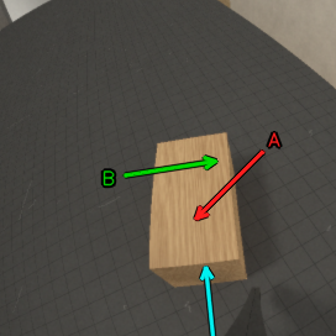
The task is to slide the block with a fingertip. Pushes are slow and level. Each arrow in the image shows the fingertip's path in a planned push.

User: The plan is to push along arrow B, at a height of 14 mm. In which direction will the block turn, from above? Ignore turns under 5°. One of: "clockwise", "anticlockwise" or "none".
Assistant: clockwise
